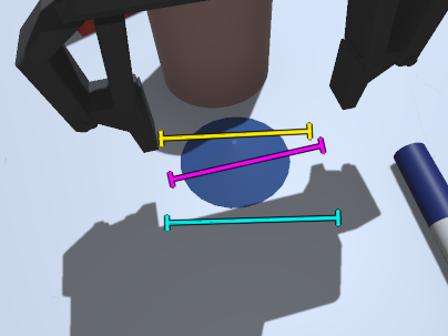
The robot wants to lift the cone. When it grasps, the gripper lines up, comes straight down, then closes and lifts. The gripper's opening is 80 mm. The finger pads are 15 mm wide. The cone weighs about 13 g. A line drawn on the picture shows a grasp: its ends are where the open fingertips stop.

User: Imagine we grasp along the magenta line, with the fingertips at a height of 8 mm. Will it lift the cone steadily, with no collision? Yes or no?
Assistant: No
